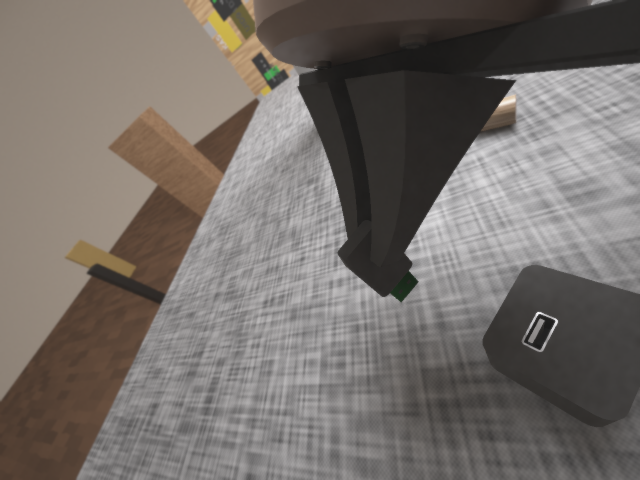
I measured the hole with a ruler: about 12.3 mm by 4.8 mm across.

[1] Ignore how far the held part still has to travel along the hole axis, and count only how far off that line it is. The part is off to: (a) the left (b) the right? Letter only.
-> a
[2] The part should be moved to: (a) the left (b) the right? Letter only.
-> b
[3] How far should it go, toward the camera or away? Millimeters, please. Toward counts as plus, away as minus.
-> +22.8 mm
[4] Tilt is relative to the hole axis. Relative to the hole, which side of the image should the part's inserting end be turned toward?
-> Left
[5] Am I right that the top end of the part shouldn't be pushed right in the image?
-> No
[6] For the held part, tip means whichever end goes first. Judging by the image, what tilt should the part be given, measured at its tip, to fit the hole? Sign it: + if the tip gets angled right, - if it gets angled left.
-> -7°
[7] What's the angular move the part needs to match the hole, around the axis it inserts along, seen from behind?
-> 9 degrees counterclockwise
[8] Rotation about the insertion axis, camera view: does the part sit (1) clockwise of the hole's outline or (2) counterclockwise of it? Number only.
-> 1
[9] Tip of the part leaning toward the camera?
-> Yes
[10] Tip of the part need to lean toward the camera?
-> No
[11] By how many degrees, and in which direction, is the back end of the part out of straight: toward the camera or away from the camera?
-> 2°, away from the camera
